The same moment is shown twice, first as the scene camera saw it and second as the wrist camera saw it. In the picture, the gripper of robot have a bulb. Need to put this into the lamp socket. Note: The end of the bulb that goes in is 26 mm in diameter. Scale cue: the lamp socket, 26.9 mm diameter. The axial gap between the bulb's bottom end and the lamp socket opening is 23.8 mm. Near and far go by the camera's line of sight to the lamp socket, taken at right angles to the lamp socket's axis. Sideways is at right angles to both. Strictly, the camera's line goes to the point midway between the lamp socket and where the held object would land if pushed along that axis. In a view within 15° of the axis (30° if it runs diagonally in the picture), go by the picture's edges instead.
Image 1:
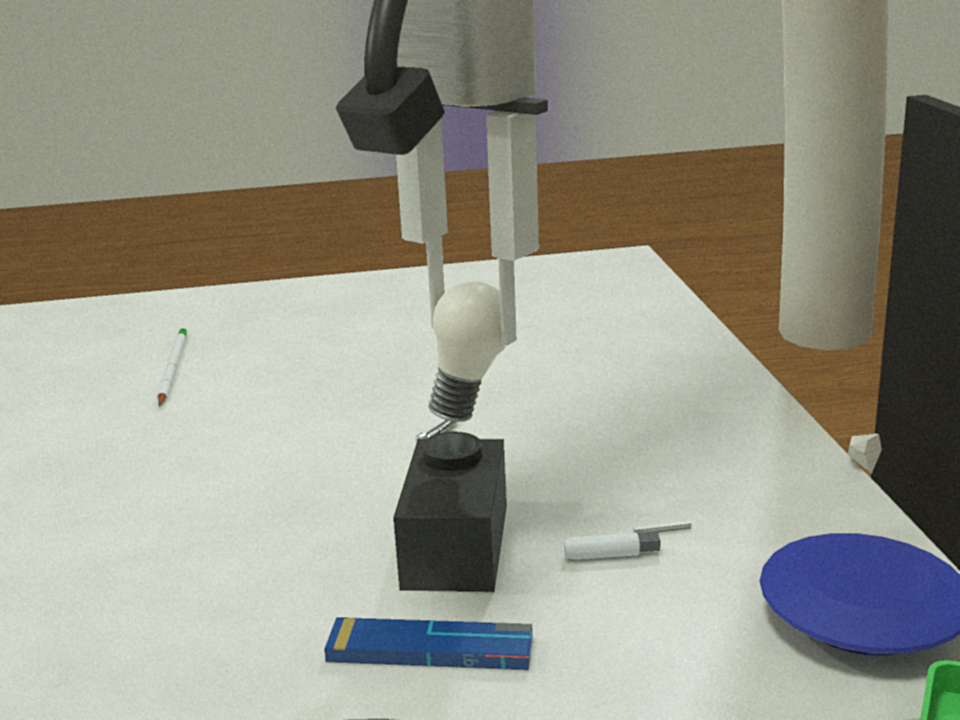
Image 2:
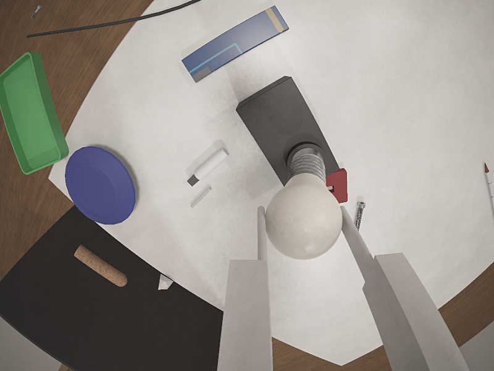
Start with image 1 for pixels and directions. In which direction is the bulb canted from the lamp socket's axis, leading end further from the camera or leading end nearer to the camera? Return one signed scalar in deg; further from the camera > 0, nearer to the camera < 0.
-1.7
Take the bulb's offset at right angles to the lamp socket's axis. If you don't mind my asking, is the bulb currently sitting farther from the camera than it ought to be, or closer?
closer
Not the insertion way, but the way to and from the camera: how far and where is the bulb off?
8 mm too close to the camera
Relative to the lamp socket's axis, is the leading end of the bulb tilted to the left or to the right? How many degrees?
16.9° left
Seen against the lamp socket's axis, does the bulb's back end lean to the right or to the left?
right
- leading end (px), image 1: (449, 412)
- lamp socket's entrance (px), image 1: (451, 444)
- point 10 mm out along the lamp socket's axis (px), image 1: (450, 428)
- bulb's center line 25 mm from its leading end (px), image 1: (460, 371)
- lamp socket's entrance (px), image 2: (307, 163)
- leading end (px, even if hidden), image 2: (307, 167)
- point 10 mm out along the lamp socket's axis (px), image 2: (309, 168)
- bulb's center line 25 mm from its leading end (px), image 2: (306, 189)
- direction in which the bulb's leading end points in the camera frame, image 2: [0.22, -0.59, 0.78]
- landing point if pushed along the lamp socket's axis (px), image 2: (302, 157)
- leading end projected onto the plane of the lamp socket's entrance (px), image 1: (452, 450)
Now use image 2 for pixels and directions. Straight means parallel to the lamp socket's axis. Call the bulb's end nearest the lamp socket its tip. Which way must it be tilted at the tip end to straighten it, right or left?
left
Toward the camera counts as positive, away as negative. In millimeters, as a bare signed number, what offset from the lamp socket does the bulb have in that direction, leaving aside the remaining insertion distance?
7
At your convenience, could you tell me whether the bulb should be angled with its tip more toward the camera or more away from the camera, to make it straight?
Away
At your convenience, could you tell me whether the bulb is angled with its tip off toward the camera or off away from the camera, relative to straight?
Toward
